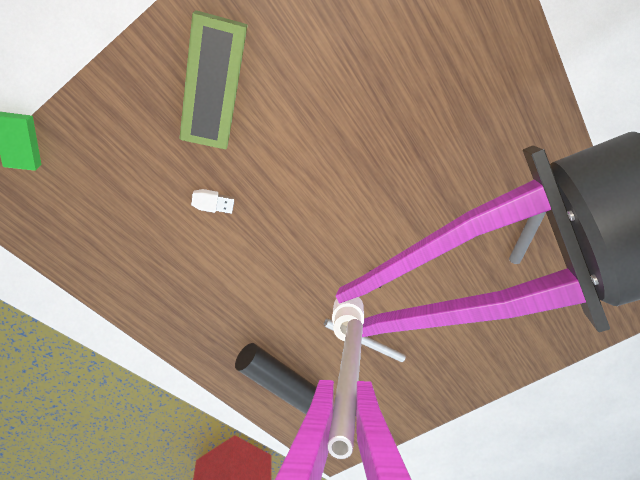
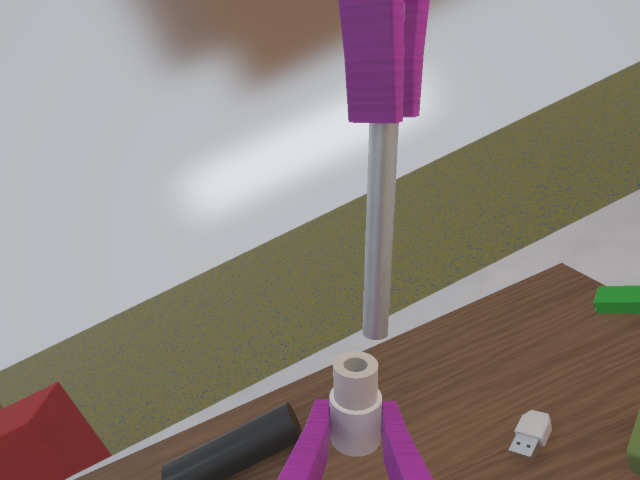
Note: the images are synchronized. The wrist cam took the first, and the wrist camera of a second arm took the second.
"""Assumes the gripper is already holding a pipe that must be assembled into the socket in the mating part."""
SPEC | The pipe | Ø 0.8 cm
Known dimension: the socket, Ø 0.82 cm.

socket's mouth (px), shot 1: x=347, y=328
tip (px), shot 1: x=354, y=326
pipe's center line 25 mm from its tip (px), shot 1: x=352, y=348
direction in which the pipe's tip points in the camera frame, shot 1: [0.12, -0.21, 0.97]
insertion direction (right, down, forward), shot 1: [0.08, -0.22, 0.97]
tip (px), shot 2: x=375, y=333
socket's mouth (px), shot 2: x=355, y=364
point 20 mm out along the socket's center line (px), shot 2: x=355, y=312
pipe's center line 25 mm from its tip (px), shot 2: x=378, y=259
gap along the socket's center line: 17 mm
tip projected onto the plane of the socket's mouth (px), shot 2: x=374, y=377
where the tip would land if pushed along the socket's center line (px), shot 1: x=355, y=313
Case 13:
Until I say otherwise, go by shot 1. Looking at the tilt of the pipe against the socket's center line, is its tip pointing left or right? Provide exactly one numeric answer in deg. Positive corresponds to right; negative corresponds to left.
3
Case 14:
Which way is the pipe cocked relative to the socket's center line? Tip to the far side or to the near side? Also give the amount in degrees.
0 degrees
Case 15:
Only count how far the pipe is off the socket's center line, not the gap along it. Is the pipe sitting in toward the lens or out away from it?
in
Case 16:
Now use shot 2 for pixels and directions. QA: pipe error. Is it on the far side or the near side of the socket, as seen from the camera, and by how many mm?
Near side, 7 mm
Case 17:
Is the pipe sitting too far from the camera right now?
No
